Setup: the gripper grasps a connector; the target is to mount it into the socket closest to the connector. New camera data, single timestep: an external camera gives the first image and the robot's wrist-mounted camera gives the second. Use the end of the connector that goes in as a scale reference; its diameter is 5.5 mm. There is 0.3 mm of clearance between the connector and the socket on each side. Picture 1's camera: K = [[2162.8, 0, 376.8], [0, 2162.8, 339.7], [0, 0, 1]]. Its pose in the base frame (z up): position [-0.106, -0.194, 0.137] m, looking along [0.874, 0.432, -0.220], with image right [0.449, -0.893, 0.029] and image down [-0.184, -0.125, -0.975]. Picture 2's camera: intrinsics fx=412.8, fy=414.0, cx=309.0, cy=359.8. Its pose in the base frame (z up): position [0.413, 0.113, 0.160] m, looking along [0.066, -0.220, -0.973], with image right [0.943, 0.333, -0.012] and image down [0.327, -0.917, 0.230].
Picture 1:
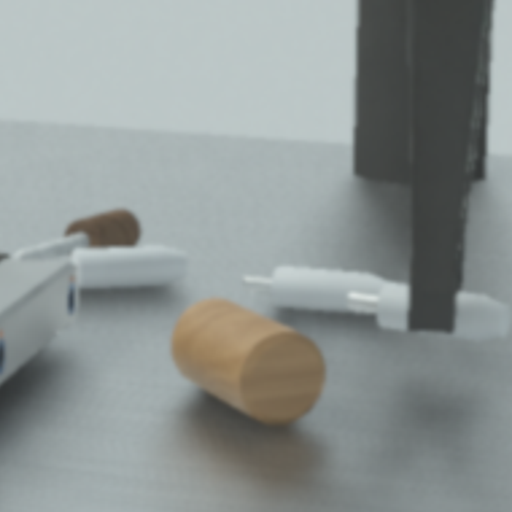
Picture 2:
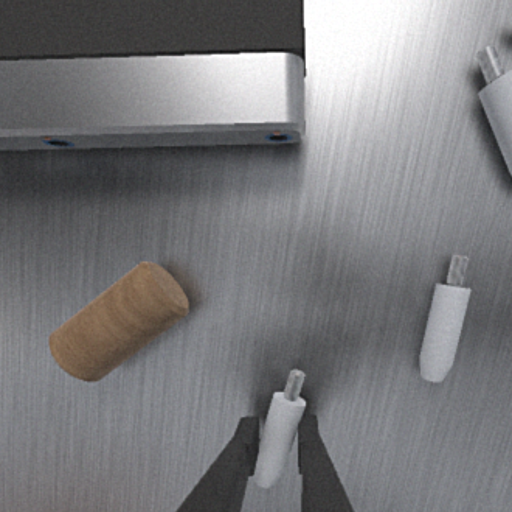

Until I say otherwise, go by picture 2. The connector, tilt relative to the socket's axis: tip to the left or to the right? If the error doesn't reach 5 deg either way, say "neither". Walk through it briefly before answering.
Tip at (298, 371)
30 mm back along its center line: (275, 444)
If it were straight, that would be at (300, 448)
The difference has a component of 24.5 px to the left
At about 2.64 px/mm, that's 24.5 / 2.64 = 9.3 mm
Its tail end leans asin(9.3 / 30) = 18° that way, so its tip points to the right
Final answer: right
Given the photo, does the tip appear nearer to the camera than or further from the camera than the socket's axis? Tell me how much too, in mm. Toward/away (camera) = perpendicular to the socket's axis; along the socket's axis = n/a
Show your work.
Picture 2: tip at (298, 371), socket at (278, 137)
Picture 1: tip at (349, 299), socket at (71, 299)
Let g be the gap along the axis, d the offset away from picture 2's camera, and s the offset to the right in picture 2
s ≈ 4.4 mm
In picture 2 it looks 74.5 mm out along the axis: 0.97 g + 0.26 d = 74.5
In picture 1 it looks -3.8 mm across the axis (down is positive): 0.99 d - 0.15 s = -3.8
Solving: g = 77.7 mm, d = -3.2 mm
Final answer: nearer, 3.2 mm
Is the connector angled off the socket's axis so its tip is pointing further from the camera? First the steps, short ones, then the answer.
If it were straight, the connector would be seen about 105° from end-on
It's seen about 106° from end-on
Its tail end leans 106 - 105 = 1° further from the camera, so its tip points nearer to the camera
Final answer: no
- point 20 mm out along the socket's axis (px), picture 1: (141, 302)
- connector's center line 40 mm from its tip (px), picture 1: (483, 318)
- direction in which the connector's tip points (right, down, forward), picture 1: [-0.91, -0.13, 0.39]
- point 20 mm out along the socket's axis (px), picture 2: (280, 202)
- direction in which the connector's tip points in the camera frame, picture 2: [0.29, -0.93, -0.24]
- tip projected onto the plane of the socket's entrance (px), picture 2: (292, 134)
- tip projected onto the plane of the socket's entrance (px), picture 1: (75, 285)
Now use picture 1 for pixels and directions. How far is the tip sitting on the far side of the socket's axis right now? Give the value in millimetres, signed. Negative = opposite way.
+3.9
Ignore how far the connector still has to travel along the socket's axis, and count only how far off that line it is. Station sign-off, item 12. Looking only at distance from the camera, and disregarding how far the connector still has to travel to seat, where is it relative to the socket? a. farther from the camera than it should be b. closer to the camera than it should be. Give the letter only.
a
